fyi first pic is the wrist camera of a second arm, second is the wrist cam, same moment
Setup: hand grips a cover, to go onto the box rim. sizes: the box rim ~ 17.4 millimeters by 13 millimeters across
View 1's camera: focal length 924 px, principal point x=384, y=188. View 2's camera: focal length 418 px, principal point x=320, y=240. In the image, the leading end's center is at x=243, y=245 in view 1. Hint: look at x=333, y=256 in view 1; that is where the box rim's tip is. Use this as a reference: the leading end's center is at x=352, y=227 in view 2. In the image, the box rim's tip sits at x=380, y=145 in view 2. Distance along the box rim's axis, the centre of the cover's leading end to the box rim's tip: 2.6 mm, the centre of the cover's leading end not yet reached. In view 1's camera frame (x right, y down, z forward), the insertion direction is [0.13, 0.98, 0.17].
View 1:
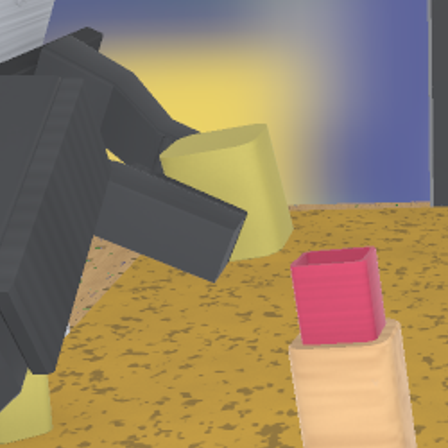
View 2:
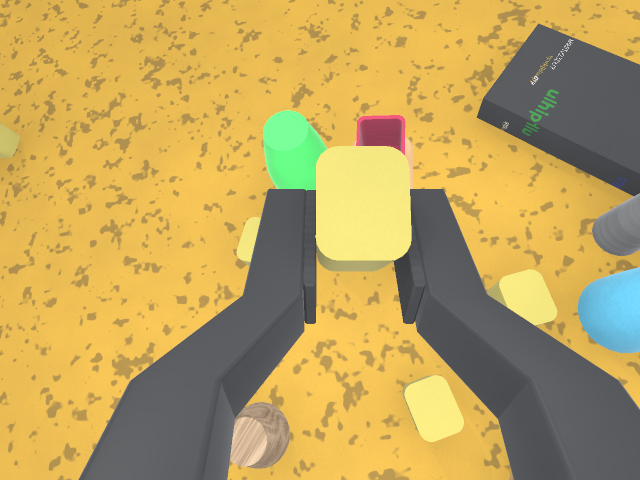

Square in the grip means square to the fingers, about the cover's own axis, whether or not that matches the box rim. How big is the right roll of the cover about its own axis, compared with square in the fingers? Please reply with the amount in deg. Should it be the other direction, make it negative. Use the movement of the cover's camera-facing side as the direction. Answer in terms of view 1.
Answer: 0
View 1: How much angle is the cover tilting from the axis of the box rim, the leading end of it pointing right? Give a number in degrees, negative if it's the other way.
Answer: 5
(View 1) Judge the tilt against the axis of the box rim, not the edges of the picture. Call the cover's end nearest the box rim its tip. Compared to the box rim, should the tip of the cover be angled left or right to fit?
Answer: Left.
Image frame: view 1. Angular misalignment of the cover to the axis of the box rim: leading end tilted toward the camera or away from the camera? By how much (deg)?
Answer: Away, 8 degrees
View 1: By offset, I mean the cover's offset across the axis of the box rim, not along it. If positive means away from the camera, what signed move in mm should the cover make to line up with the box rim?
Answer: -14 mm
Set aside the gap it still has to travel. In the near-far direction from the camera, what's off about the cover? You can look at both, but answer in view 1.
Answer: It's too far from the camera.
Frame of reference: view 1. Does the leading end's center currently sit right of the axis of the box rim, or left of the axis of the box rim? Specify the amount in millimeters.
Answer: Left, 20 mm
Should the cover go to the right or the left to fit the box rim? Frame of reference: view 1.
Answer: It should go to the right.
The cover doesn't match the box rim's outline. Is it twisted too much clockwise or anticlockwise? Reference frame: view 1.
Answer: anticlockwise
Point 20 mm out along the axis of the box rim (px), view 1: x=320, y=168
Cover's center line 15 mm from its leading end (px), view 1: x=226, y=186
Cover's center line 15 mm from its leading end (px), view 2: x=357, y=214
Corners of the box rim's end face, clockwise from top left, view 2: x=357, y=116, x=405, y=114, x=404, y=175, x=354, y=176
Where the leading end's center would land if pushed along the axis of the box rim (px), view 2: x=353, y=229
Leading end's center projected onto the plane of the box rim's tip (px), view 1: x=244, y=256
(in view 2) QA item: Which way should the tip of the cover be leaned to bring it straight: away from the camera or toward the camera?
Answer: The tip should be leaned 4° toward the camera.
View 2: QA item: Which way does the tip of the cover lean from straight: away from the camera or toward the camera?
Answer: The tip leans 4° away from the camera.
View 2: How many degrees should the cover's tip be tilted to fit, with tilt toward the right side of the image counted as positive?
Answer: 9°
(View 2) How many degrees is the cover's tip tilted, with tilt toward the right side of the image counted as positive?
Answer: -9°
